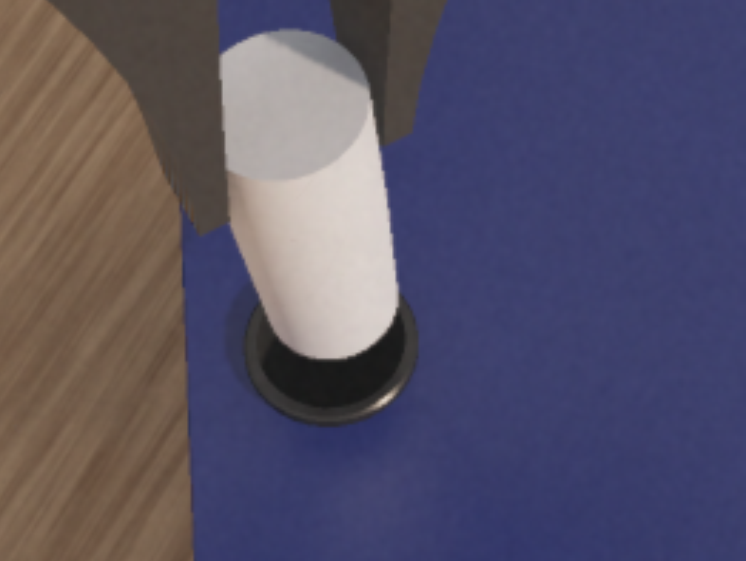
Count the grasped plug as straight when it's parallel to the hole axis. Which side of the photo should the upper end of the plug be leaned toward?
The right.

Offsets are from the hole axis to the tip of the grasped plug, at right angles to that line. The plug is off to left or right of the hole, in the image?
Right

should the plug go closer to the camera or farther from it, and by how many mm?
farther from the camera, 2 mm

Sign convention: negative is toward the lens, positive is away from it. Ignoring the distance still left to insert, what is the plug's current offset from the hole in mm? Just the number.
-2
